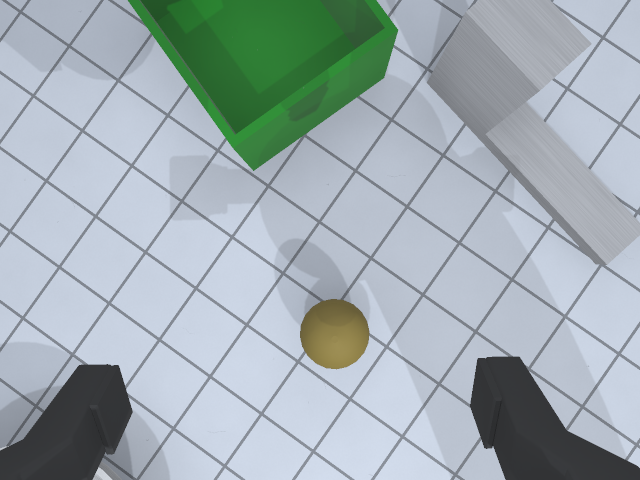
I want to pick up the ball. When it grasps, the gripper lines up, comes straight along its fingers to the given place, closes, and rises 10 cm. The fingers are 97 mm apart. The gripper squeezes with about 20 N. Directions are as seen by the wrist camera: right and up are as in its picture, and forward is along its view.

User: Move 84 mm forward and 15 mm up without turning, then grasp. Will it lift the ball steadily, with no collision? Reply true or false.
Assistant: false
